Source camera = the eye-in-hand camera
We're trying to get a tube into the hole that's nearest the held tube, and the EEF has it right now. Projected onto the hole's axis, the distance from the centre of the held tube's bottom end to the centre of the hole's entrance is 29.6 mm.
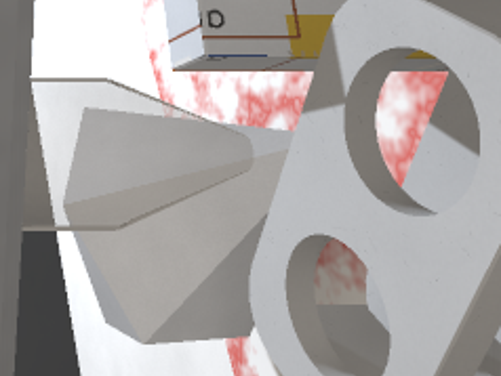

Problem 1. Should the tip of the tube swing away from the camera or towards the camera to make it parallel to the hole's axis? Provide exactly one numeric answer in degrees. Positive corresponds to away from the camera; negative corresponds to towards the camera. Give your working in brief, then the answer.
Tip at (243, 152)
30 mm back along its center line: (83, 152)
If it were straight, that would be at (83, 152)
The difference has a component of 0.1 px away from the camera
At about 1.88 px/mm, that's 0.1 / 1.88 = 0.1 mm
Its rear end leans asin(0.1 / 30) = 0° that way
Answer: 0
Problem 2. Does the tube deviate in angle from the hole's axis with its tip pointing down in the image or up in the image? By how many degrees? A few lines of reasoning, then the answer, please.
Tip at (243, 152)
30 mm back along its center line: (83, 152)
If it were straight, that would be at (83, 152)
The difference has a component of 0.0 px down in the image
At about 5.38 px/mm, that's 0.0 / 5.38 = 0.0 mm
Its rear end leans asin(0.0 / 30) = 0° that way
Answer: 0°
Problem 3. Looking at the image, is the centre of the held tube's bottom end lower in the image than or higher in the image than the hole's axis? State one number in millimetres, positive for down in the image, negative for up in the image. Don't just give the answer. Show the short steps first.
Tip at (243, 152), hole at (404, 130)
Gap along the axis ≈ 29.6 mm
Pushed straight in, it lands at (400, 152)
Its miss has a component of 22.5 px down in the image
Scale that way ≈ 5.42 px/mm
Offset = 22.5 / 5.42 = 4.2 mm
Answer: 4.2
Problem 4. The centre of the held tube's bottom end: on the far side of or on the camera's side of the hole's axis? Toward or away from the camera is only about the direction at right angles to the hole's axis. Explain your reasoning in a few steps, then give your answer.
Tip at (243, 152), hole at (404, 130)
Gap along the axis ≈ 29.6 mm
Pushed straight in, it lands at (400, 152)
Its miss has a component of 6.3 px away from the camera
Scale that way ≈ 4.24 px/mm
Offset = 6.3 / 4.24 = 1.5 mm
Answer: Far side
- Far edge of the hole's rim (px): (344, 131)
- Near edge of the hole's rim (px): (479, 128)
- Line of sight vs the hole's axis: 51°
